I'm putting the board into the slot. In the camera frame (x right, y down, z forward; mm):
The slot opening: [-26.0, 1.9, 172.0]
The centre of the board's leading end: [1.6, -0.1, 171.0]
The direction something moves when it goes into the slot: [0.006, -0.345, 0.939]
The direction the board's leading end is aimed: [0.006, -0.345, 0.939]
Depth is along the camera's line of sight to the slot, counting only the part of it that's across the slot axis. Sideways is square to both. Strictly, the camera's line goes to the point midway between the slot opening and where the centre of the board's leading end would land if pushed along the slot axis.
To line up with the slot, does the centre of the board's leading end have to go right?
no

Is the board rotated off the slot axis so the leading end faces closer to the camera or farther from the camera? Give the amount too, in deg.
0 degrees

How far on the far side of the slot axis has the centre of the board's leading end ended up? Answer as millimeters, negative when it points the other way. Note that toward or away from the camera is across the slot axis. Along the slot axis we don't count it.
-8.1
